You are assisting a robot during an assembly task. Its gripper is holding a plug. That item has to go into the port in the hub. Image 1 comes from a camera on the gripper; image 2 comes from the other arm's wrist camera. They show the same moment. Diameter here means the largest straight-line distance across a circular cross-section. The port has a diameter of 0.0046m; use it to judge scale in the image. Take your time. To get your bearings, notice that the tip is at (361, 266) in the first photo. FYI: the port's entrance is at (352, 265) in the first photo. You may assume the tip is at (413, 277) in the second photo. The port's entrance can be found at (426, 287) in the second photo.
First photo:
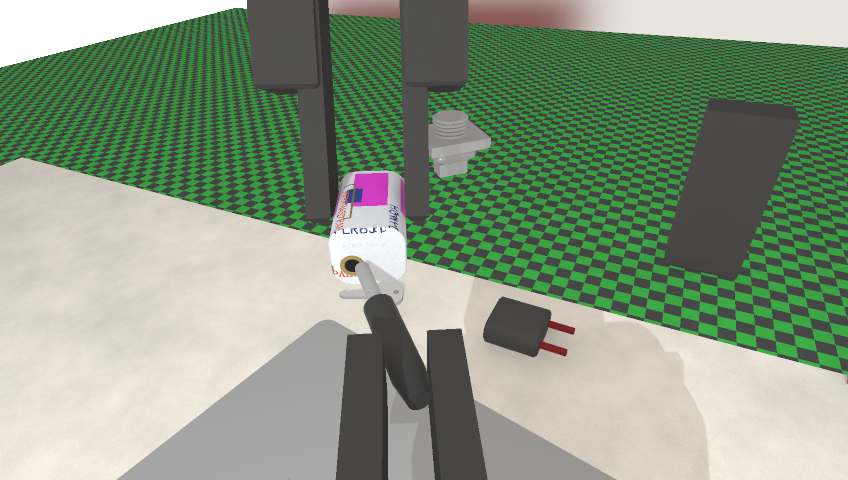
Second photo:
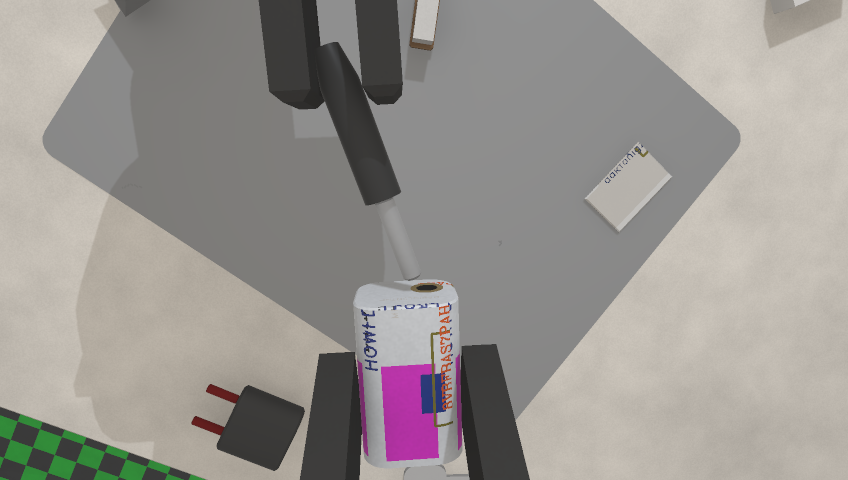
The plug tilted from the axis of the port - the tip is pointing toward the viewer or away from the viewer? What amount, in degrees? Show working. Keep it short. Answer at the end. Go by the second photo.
If it were straight, the plug would be seen about 75° from end-on
It's seen about 73° from end-on
Its tail end leans 75 - 73 = 2° toward the viewer, so its tip points away from the viewer
So: Away, 2 degrees

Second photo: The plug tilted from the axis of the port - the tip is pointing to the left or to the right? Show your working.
Tip at (413, 277)
30 mm back along its center line: (361, 141)
If it were straight, that would be at (406, 132)
The difference has a component of 45.1 px to the left
At about 5.03 px/mm, that's 45.1 / 5.03 = 9.0 mm
Its tail end leans asin(9.0 / 30) = 17° that way, so its tip points to the right
So: Right

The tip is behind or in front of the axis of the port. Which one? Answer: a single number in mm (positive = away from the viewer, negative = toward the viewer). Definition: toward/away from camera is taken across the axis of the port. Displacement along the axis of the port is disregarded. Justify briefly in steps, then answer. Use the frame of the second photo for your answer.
The second photo: tip at (413, 277), port at (426, 287)
The first photo: tip at (361, 266), port at (352, 265)
Let g be the gap along the axis, d the offset away from the second photo's camera, and s the offset to the right in the second photo
s ≈ -2.7 mm
In the second photo it looks 2.2 mm out along the axis: 0.96 g + 0.28 d = 2.2
In the first photo it looks 0.0 mm out along the axis: 0.61 g + 0.78 d + 0.12 s = 0.0
Solving: g = 2.8 mm, d = -1.8 mm
So: -1.8

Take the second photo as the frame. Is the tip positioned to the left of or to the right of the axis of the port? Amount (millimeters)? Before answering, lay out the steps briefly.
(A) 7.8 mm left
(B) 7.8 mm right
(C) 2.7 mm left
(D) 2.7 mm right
Tip at (413, 277), port at (426, 287)
Gap along the axis ≈ 2.8 mm
Pushed straight in, it lands at (414, 290)
Its miss has a component of 12.8 px to the left
Scale that way ≈ 4.67 px/mm
Offset = 12.8 / 4.67 = 2.7 mm
So: C
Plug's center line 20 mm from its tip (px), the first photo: (381, 311)
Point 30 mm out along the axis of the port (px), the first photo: (342, 344)
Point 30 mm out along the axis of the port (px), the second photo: (421, 146)
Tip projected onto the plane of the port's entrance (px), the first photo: (362, 260)
